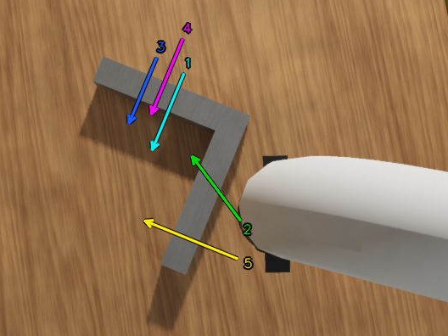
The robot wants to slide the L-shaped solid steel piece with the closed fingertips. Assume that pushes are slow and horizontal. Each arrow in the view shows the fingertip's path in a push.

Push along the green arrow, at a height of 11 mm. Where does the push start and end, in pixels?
From (240, 220) to (192, 156)

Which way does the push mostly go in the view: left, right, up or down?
up

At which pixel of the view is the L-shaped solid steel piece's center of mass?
(185, 148)

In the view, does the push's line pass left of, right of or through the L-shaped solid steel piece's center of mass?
Through it

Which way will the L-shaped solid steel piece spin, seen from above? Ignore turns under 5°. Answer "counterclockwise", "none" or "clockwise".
none
